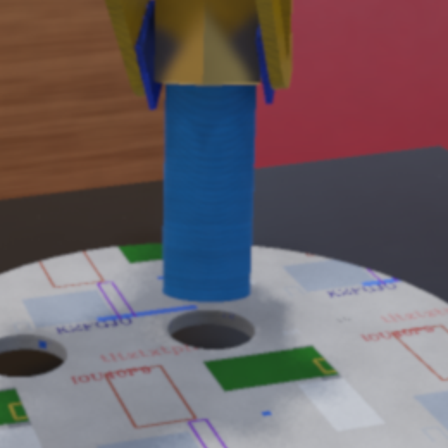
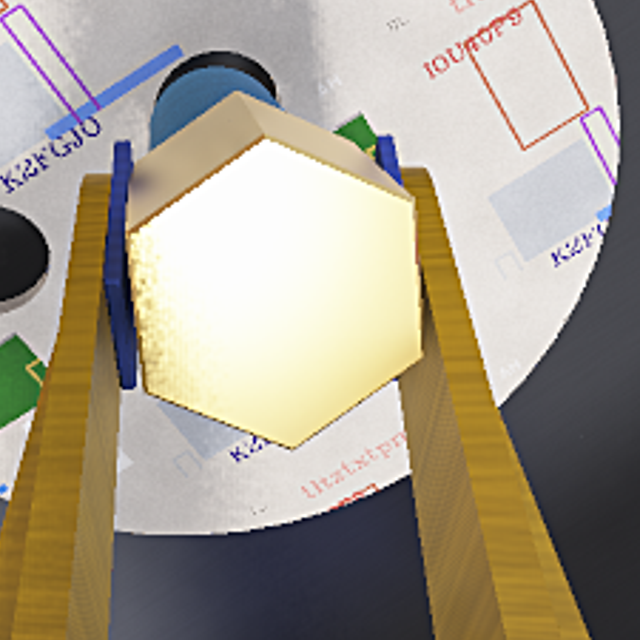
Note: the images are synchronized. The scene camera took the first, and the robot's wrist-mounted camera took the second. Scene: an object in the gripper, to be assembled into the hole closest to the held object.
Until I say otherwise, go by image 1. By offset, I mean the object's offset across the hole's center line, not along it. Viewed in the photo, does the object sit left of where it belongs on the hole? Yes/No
Yes
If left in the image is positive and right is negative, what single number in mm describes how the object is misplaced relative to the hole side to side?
+2 mm
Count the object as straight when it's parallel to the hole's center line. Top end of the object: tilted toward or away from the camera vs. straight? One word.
away
